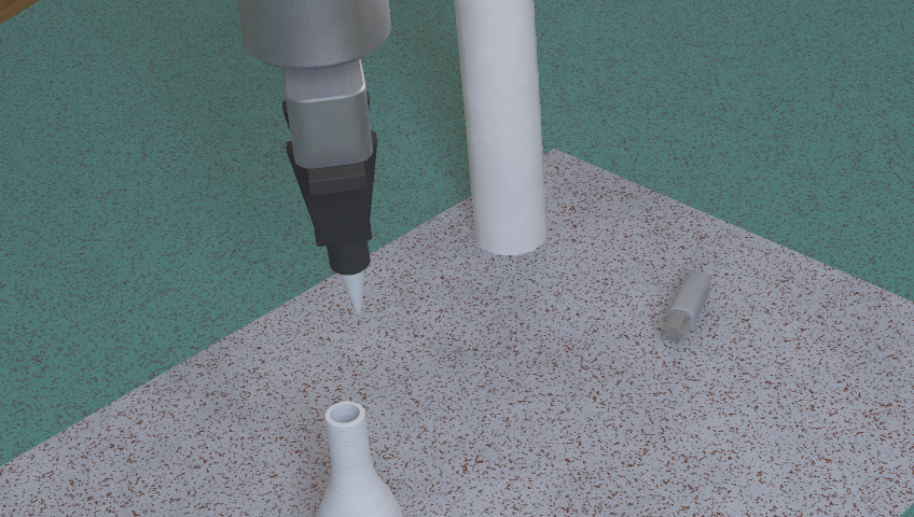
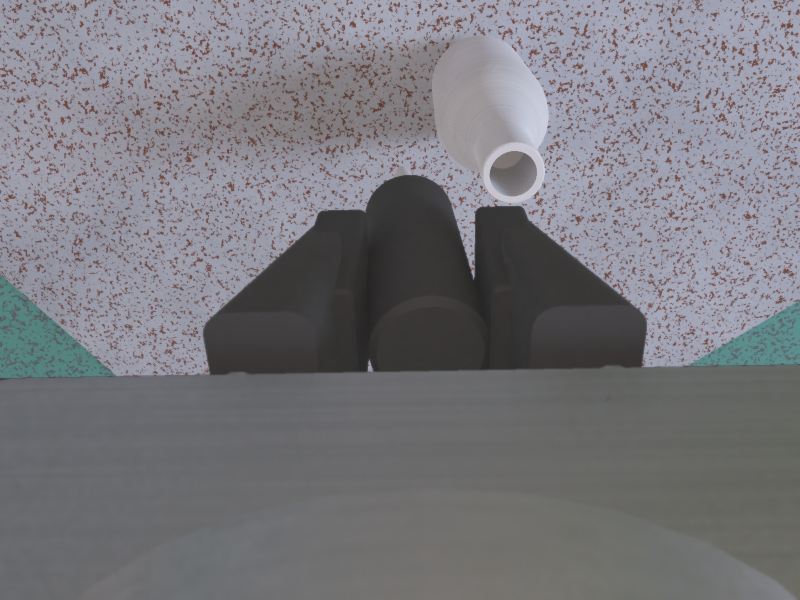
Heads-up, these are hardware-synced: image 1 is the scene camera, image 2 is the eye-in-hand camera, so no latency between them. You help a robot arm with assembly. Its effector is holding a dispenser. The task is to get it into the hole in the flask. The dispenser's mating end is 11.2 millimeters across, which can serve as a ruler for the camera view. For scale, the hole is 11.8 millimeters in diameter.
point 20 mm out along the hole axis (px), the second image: [523, 201]
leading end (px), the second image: [401, 171]
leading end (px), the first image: [358, 311]
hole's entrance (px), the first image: [344, 413]
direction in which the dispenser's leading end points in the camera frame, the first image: [0.09, 0.79, 0.61]
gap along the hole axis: 28.6 mm
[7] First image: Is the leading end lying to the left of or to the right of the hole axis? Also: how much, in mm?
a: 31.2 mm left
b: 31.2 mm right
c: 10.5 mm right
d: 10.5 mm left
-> c
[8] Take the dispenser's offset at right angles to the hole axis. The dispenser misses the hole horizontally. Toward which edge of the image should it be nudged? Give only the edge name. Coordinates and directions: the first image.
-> left
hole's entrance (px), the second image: [513, 174]
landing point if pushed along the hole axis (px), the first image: [365, 368]
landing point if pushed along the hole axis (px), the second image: [403, 135]
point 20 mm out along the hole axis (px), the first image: [339, 372]
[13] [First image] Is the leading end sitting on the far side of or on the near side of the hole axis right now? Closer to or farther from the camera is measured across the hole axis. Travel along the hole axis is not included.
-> far side
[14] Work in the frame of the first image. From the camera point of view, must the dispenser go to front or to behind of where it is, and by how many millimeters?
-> To front, 27.0 mm
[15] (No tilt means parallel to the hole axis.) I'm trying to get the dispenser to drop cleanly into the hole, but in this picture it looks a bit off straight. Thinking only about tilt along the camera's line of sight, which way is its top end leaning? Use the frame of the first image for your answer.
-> Toward the camera
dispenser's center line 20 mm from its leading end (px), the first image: [351, 271]
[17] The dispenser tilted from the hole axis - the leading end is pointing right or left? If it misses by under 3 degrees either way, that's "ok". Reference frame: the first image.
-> ok
